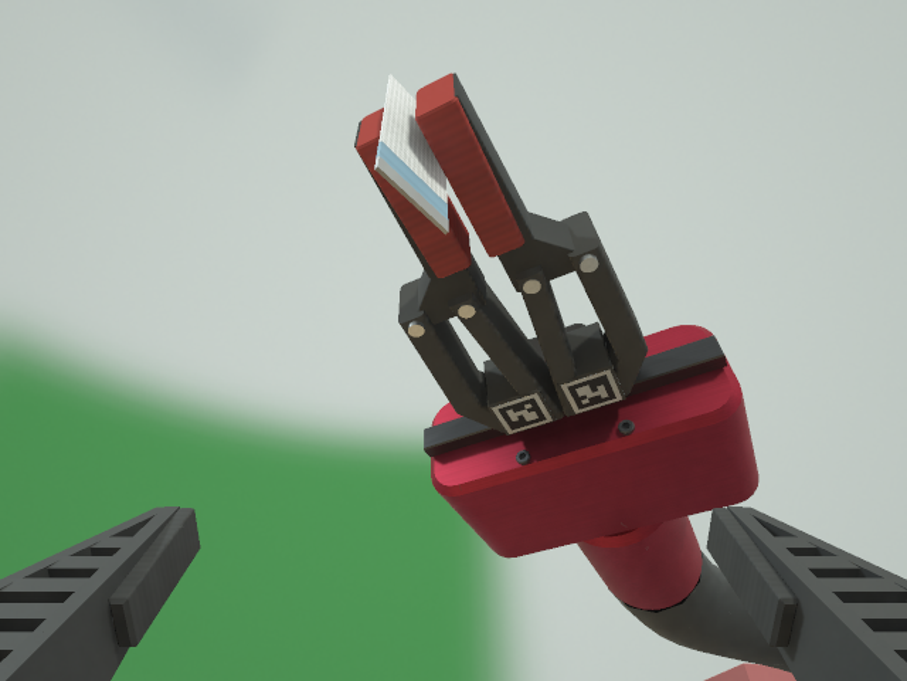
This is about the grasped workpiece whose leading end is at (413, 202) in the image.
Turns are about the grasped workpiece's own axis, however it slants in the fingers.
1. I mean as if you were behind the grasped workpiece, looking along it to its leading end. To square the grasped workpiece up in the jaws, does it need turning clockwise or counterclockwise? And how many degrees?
Counterclockwise, 16°

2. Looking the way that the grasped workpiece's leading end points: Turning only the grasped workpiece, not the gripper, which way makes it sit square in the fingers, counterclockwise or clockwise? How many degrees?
Counterclockwise, 16°

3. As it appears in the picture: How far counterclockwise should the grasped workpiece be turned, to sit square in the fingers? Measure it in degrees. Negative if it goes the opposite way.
-16
